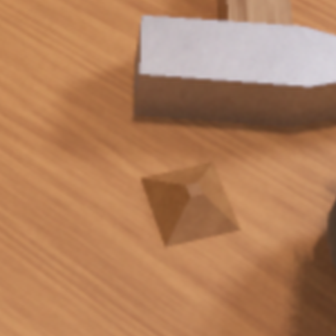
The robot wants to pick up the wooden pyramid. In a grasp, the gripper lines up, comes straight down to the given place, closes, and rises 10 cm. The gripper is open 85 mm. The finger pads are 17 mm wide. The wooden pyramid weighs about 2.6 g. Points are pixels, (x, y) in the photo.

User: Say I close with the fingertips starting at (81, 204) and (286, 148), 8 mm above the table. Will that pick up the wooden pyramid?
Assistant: No.
